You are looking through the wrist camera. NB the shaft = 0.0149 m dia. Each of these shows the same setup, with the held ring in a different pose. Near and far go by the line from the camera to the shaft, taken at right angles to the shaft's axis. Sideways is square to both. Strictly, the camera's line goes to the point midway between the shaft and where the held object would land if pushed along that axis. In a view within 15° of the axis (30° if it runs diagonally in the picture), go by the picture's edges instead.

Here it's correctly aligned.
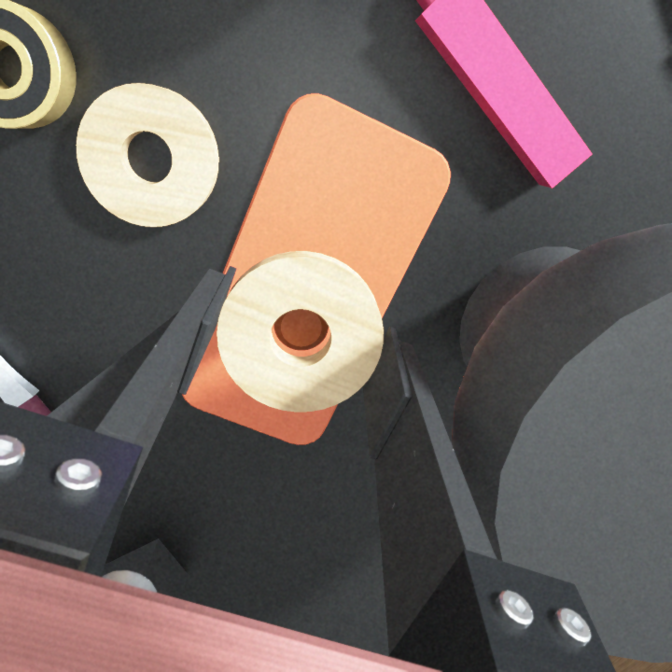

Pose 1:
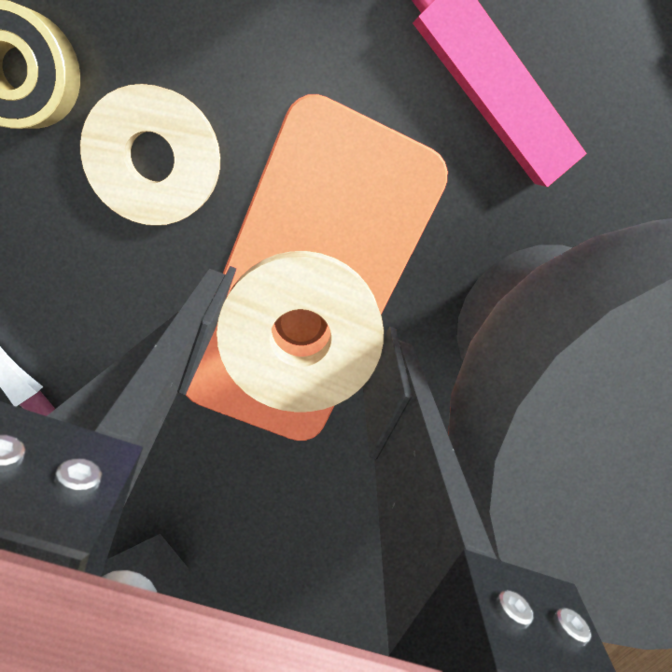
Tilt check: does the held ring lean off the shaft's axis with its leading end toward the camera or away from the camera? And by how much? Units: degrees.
0 degrees

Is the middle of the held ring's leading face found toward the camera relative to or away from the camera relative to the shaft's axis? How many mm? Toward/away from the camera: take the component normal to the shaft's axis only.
0 mm

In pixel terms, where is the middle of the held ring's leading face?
[301, 329]

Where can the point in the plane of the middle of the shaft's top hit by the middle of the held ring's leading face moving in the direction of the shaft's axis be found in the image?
[301, 323]

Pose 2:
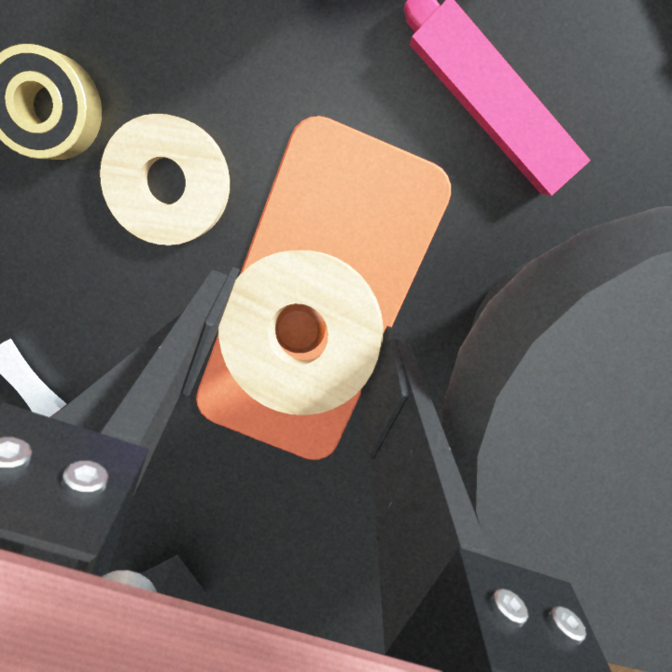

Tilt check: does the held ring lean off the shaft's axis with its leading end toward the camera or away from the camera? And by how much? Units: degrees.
Away, 4 degrees

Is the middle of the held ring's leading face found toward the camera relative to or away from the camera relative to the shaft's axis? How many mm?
Toward, 2 mm

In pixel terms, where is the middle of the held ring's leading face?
[303, 330]

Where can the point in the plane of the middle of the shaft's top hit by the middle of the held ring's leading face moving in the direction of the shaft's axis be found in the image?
[305, 324]

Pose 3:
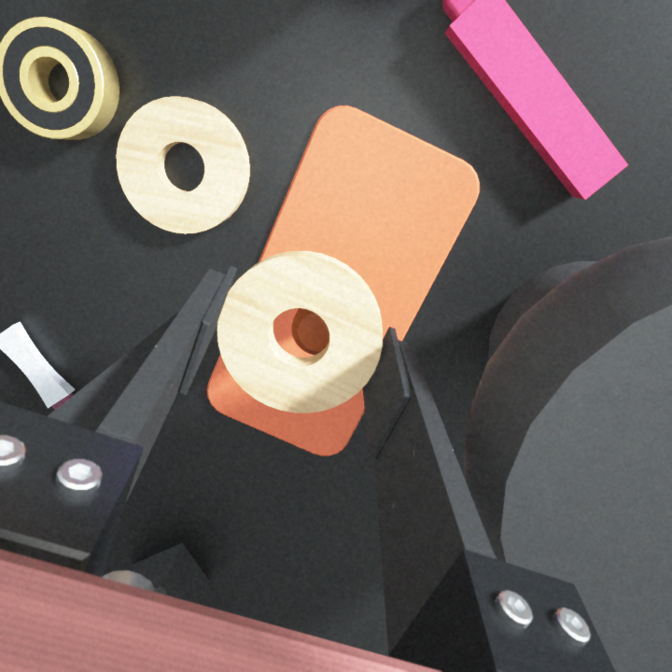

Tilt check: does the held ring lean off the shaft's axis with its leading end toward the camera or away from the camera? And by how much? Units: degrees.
0 degrees

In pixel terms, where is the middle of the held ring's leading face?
[302, 329]

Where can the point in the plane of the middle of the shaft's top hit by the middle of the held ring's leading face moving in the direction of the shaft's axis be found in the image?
[302, 327]

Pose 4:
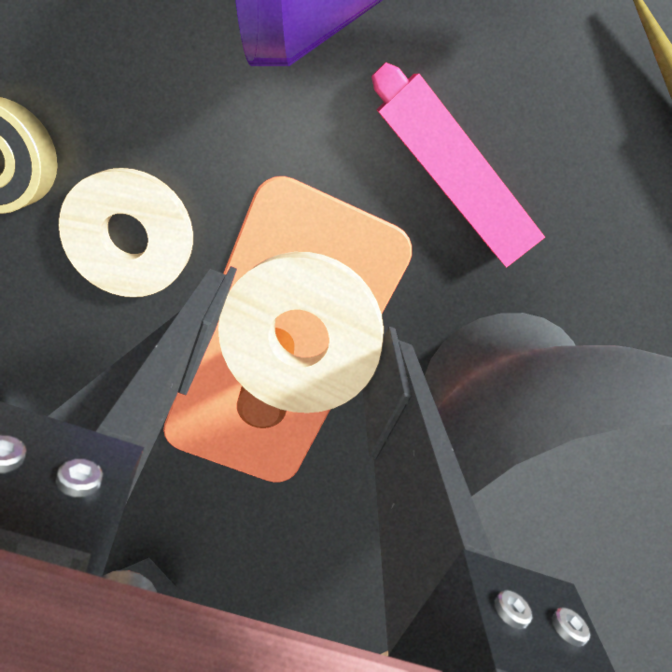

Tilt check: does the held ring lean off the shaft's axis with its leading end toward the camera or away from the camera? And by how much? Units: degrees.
Away, 3 degrees

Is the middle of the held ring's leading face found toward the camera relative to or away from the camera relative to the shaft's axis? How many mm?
Toward, 30 mm

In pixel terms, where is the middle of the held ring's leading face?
[303, 329]

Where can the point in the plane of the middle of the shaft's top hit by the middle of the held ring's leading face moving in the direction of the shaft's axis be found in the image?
[304, 323]

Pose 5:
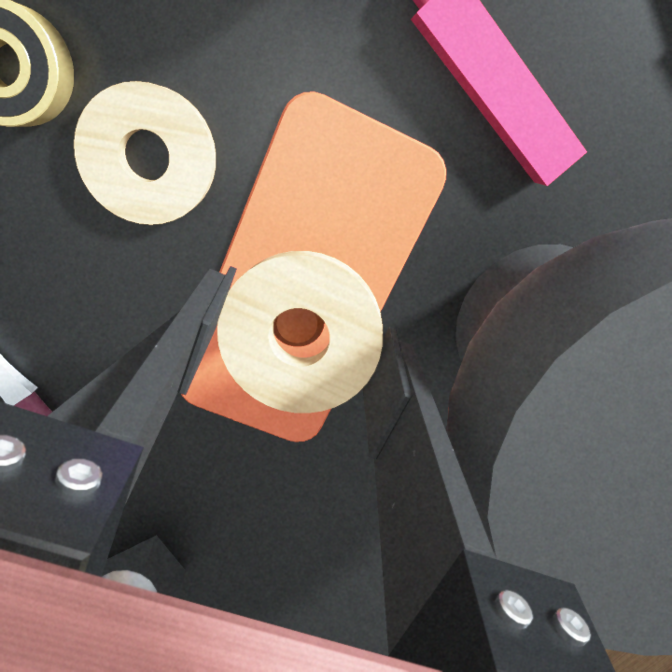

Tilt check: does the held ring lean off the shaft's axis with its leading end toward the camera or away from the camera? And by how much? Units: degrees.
Away, 2 degrees

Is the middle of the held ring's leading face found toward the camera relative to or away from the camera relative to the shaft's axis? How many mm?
Away, 1 mm

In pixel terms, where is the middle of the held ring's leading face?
[302, 329]

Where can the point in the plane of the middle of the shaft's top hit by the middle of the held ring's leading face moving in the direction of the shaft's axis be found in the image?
[302, 326]

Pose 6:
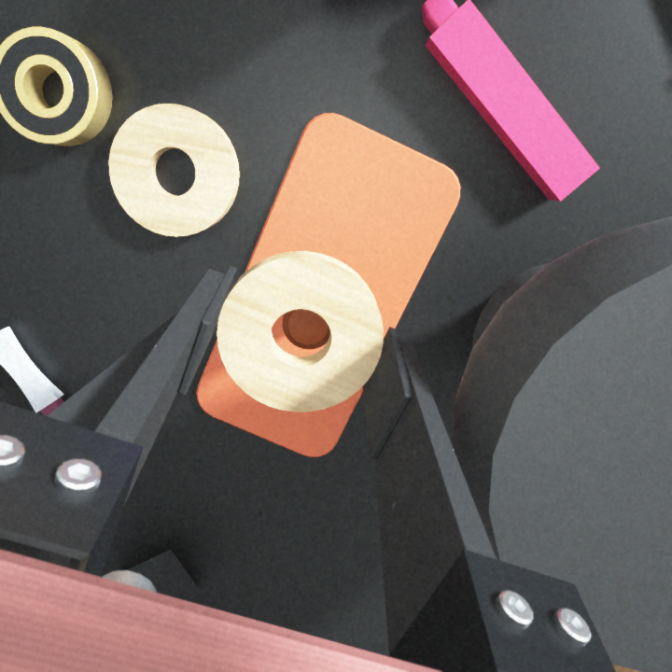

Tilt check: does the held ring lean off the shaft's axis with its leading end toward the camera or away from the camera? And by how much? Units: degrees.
Toward, 4 degrees

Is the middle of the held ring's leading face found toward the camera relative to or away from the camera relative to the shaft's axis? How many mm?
0 mm

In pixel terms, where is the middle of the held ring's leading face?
[301, 329]

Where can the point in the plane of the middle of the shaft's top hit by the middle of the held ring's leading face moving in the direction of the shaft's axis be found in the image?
[303, 323]

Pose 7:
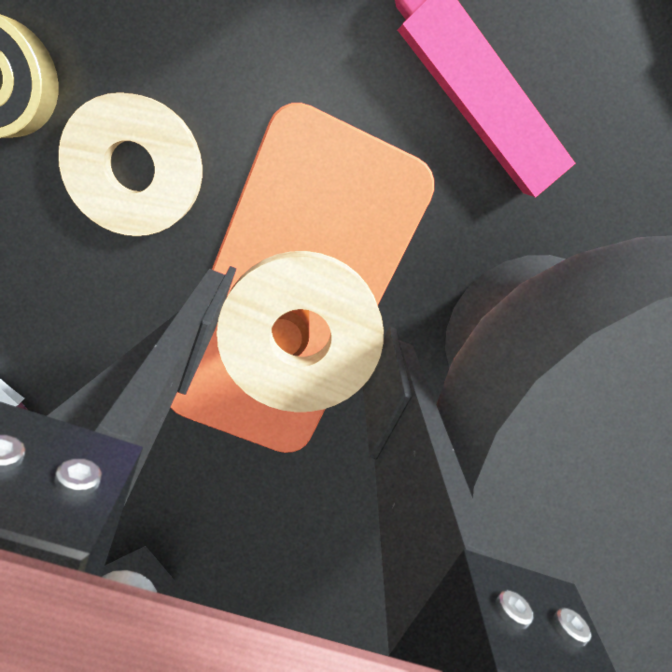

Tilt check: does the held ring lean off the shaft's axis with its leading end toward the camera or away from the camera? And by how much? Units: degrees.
0 degrees

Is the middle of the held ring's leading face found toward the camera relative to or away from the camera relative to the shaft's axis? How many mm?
Toward, 3 mm

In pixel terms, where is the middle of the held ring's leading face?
[301, 329]

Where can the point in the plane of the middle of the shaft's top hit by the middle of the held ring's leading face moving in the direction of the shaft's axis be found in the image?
[301, 328]
